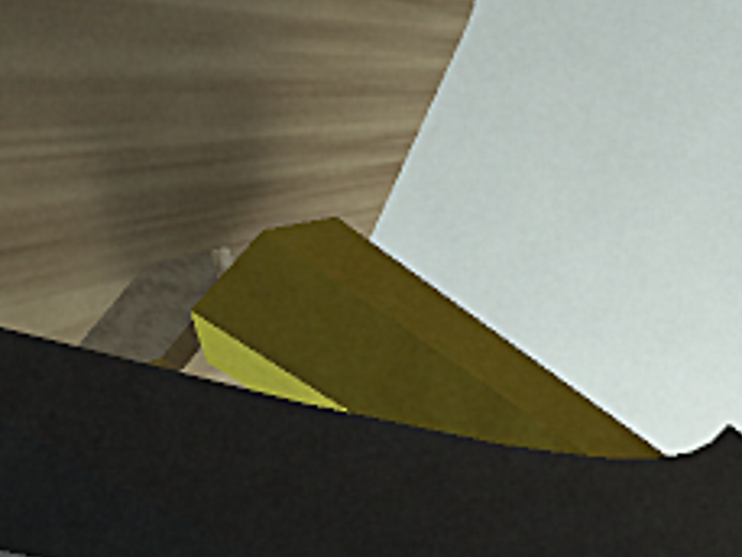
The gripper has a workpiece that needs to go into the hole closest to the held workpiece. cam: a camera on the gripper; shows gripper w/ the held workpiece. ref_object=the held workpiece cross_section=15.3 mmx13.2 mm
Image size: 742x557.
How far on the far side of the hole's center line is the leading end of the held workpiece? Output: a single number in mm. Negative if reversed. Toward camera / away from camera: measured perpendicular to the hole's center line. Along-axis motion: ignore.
-4.7

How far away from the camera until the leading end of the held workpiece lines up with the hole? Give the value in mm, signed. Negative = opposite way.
4.7

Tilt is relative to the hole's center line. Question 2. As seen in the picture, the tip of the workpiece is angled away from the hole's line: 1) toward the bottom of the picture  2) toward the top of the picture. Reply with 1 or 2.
2

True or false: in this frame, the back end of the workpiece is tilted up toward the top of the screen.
False

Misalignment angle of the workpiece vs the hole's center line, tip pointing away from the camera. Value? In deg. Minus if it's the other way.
1

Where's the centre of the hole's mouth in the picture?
(165, 323)

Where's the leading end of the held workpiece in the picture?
(272, 288)

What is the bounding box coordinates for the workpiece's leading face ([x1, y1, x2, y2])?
[192, 217, 338, 358]

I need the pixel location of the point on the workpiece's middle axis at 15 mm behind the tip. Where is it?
(452, 409)

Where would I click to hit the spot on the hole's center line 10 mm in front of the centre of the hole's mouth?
(296, 399)

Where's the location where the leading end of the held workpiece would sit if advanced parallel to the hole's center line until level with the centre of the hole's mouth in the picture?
(198, 241)

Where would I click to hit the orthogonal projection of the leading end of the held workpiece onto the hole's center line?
(237, 365)

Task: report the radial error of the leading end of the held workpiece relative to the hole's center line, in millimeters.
8.2 mm
